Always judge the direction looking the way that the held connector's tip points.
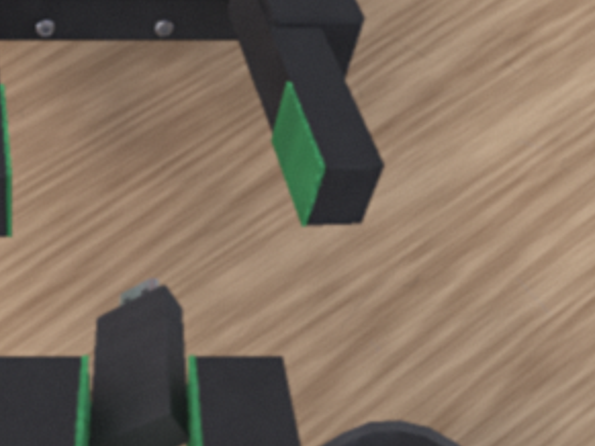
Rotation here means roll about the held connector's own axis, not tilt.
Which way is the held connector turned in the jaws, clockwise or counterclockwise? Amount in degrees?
Counterclockwise, 31.5°
